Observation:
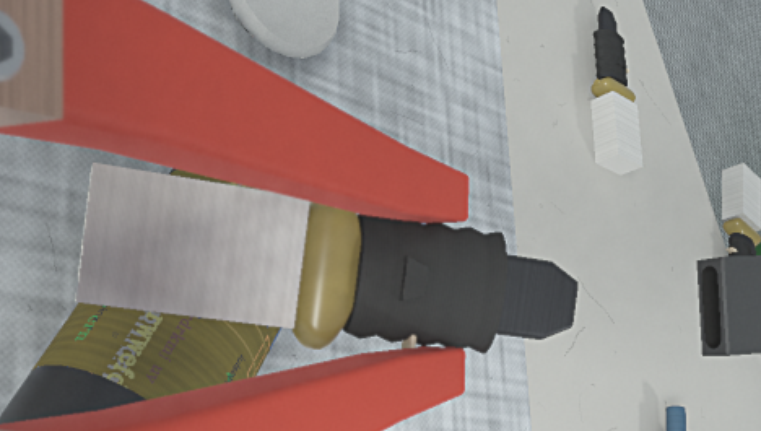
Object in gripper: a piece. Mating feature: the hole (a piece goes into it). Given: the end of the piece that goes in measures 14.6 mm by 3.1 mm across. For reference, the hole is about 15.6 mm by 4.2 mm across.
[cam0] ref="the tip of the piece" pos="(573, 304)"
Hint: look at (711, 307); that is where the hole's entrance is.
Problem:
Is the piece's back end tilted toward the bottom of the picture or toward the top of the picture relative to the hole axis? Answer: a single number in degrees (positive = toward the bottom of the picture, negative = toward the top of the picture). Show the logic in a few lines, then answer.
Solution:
Tip at (573, 304)
50 mm back along its center line: (313, 267)
If it were straight, that would be at (321, 316)
The difference has a component of 50.2 px toward the top of the picture
At about 5.98 px/mm, that's 50.2 / 5.98 = 8.4 mm
Its back end leans asin(8.4 / 50) = 10° that way, so its tip points toward the bottom of the picture
Answer: -10

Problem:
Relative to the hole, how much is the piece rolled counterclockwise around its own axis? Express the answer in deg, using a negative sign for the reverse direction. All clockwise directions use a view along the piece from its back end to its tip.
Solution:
-5

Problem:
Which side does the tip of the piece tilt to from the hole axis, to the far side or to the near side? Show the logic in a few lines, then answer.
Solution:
If it were straight, the piece would be seen about 54° from end-on
It's seen about 60° from end-on
Its back end leans 60 - 54 = 6° to the far side, so its tip points to the near side
Answer: near side

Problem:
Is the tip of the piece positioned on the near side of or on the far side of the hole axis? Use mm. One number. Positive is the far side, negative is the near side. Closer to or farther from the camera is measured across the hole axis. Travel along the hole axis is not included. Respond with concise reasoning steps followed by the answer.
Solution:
Tip at (573, 304), hole at (711, 307)
Gap along the axis ≈ 25.8 mm
Pushed straight in, it lands at (682, 299)
Its miss has a component of 27.9 px to the far side
Scale that way ≈ 3.84 px/mm
Offset = 27.9 / 3.84 = 7.3 mm
Answer: 7.3

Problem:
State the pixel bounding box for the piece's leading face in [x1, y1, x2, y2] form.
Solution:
[568, 281, 578, 328]

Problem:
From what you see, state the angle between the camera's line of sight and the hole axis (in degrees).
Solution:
46°

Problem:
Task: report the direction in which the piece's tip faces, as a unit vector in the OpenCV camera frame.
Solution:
[0.95, 0.11, 0.28]

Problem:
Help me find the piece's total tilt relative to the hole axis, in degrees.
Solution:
11°
